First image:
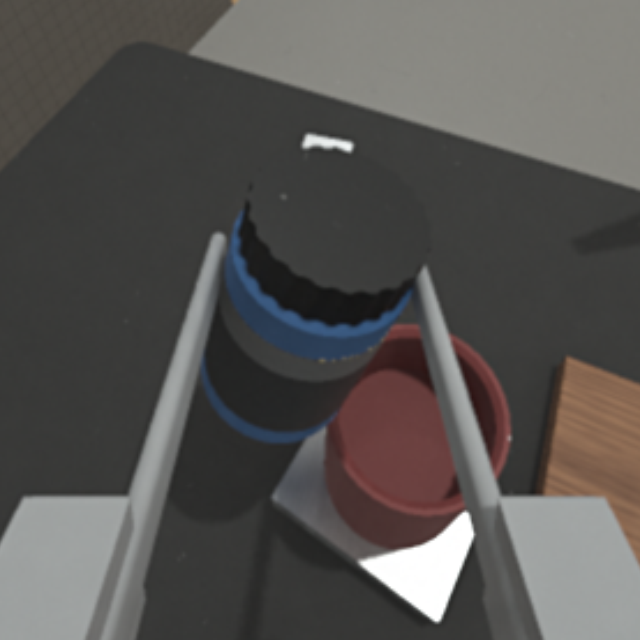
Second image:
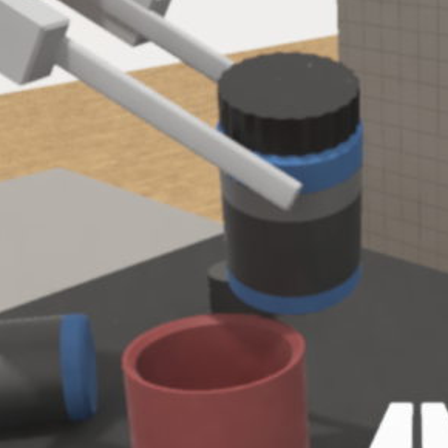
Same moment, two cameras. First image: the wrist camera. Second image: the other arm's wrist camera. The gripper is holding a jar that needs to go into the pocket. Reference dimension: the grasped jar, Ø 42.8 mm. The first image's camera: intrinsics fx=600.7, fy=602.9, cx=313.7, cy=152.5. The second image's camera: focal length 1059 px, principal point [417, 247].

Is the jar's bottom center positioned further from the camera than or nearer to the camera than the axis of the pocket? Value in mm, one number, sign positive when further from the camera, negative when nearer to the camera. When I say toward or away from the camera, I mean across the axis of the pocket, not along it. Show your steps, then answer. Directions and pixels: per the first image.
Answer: The first image: bottom at [274, 368], pocket at [417, 410]
The second image: bottom at [294, 276], pocket at [214, 350]
Let g be the gap along the axis, d the offset away from the first image's camera, and s the offset to the right in the first image
s ≈ -42.2 mm
In the first image it looks -8.3 mm out along the axis: 0.33 g + 0.89 d + 0.32 s = -8.3
In the second image it looks 21.3 mm out along the axis: 0.9 g - 0.26 d - 0.35 s = 21.3
Solving: g = 8.1 mm, d = 2.9 mm
Final answer: 2.9

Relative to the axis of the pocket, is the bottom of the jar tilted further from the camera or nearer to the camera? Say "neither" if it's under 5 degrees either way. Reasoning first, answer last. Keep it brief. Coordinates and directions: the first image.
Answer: Bottom at [274, 368]
50 mm back along its center line: [318, 266]
If it were straight, that would be at [263, 286]
The difference has a component of 31.3 px further from the camera
At about 3.94 px/mm, that's 31.3 / 3.94 = 7.9 mm
Its top leans asin(7.9 / 50) = 9° that way, so its bottom points nearer to the camera
Final answer: Nearer

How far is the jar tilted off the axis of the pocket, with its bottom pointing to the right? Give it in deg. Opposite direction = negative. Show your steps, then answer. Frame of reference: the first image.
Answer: Bottom at [274, 368]
50 mm back along its center line: [318, 266]
If it were straight, that would be at [263, 286]
The difference has a component of 49.3 px to the right
At about 4.32 px/mm, that's 49.3 / 4.32 = 11.4 mm
Its top leans asin(11.4 / 50) = 13° that way, so its bottom points to the left
Final answer: -13

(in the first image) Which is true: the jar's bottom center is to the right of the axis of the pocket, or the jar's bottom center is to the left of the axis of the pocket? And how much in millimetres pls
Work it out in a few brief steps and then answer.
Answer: Bottom at [274, 368], pocket at [417, 410]
Gap along the axis ≈ 8.1 mm
Pushed straight in, it lands at [276, 378]
Its miss has a component of 144.0 px to the left
Scale that way ≈ 3.41 px/mm
Offset = 144.0 / 3.41 = 42.2 mm
Final answer: Left, 42.2 mm
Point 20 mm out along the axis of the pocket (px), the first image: [427, 386]
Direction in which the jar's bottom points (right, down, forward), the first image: [-0.25, 0.71, 0.66]
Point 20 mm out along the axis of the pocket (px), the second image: [209, 287]
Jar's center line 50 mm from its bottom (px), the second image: [290, 143]
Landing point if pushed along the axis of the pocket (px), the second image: [295, 299]
